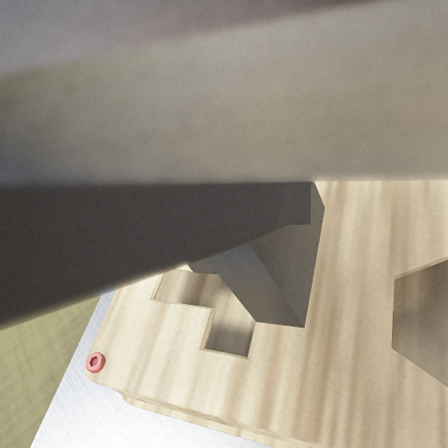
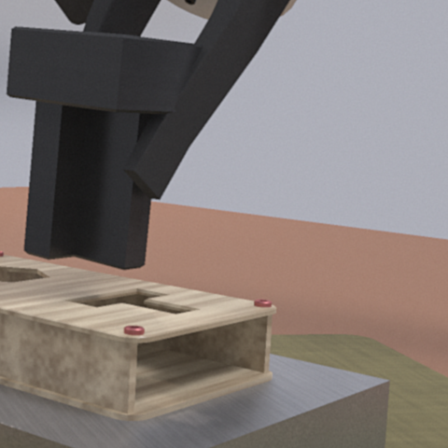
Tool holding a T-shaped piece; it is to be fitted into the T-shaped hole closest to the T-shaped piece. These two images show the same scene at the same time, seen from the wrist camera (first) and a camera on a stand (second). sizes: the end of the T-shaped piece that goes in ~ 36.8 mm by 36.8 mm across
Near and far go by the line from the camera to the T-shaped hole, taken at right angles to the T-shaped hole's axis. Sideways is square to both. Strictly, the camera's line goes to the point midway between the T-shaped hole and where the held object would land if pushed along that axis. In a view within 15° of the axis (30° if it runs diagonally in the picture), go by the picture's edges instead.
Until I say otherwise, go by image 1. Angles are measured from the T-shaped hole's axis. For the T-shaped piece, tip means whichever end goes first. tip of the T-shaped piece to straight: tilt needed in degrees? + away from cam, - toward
+2.6°
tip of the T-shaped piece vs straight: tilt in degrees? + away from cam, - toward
-2.6°
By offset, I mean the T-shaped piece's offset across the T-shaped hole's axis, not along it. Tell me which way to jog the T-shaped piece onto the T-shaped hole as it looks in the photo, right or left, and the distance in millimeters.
Left, 16.8 millimeters
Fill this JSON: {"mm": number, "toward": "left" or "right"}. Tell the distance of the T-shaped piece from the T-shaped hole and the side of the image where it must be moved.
{"mm": 16.8, "toward": "left"}
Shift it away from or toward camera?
Away
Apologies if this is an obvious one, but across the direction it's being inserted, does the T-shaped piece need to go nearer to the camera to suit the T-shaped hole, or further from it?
further
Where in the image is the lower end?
(254, 261)
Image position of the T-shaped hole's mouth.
(206, 287)
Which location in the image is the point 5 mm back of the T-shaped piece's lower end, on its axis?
(248, 252)
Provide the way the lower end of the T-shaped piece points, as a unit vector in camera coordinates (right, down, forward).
[0.43, 0.64, 0.64]
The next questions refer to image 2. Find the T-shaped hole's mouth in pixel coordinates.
(143, 302)
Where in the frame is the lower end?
(95, 259)
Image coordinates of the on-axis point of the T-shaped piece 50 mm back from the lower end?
(108, 120)
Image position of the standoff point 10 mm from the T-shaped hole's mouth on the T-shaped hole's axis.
(144, 274)
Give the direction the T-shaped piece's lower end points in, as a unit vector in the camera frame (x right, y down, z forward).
[-0.10, 0.98, 0.15]
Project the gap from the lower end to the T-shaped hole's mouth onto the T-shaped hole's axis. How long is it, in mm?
13.0 mm
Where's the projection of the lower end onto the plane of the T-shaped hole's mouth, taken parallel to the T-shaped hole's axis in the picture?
(94, 295)
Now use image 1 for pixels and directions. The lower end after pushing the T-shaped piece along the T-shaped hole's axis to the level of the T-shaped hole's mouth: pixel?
(266, 283)
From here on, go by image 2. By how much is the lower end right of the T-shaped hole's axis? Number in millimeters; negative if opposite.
-17.6
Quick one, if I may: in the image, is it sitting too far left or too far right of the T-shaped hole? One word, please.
left
